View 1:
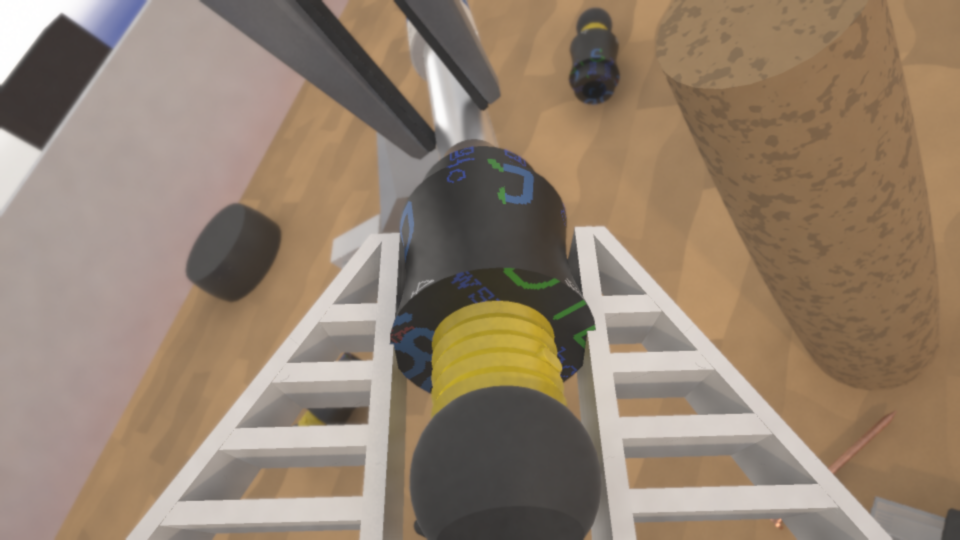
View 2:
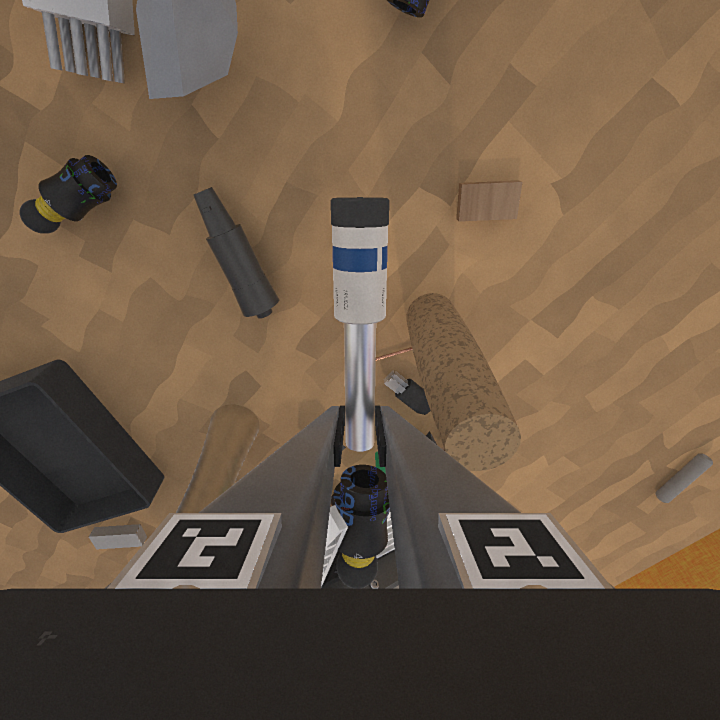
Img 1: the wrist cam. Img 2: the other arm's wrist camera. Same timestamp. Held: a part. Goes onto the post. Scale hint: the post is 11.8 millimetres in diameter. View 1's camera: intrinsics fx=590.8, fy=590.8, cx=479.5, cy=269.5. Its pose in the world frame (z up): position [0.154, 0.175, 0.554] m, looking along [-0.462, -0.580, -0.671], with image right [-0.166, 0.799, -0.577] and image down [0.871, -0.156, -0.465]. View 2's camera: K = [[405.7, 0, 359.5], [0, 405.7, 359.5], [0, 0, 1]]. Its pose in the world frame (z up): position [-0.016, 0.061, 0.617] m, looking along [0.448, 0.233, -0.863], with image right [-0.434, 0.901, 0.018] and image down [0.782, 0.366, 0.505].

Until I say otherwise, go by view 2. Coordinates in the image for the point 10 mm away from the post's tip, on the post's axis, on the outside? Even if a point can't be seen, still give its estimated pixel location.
[359, 462]
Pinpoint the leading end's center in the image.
[364, 478]
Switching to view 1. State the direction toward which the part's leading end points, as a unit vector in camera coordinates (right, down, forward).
[-0.05, -0.67, 0.74]
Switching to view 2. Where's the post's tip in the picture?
[359, 442]
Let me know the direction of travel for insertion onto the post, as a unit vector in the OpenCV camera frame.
[0.00, -0.91, -0.40]
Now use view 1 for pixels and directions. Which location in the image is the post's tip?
[471, 167]
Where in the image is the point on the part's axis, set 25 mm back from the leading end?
[490, 309]
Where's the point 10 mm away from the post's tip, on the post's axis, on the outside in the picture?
[478, 197]
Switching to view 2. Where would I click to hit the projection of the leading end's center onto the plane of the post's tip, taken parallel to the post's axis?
[364, 447]
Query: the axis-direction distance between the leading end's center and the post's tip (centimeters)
1.6
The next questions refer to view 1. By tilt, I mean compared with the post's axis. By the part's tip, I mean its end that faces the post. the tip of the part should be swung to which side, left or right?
left
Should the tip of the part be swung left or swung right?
It should be swung left.
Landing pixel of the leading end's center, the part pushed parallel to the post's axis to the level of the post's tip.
[469, 149]
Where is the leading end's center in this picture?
[480, 199]
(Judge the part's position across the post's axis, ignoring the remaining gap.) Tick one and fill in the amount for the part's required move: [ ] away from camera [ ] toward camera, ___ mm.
Away from camera, 4 mm
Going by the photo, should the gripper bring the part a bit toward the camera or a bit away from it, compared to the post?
A bit away from the camera, 4 mm.
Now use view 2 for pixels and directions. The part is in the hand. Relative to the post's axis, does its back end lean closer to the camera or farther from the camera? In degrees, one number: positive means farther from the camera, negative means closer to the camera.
-3
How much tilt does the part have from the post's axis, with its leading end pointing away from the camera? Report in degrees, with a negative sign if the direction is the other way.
+3
